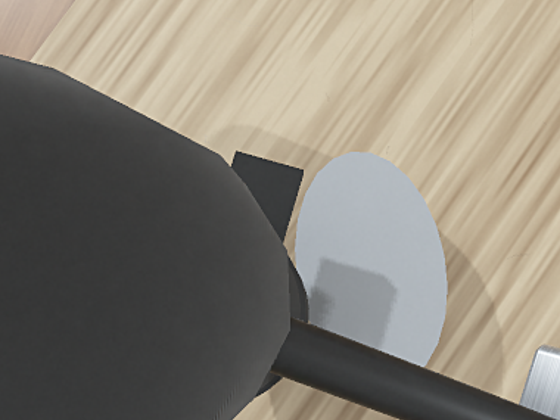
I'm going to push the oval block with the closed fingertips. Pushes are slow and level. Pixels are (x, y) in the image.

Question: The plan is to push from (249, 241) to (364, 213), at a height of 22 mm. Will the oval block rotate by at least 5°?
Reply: Yes
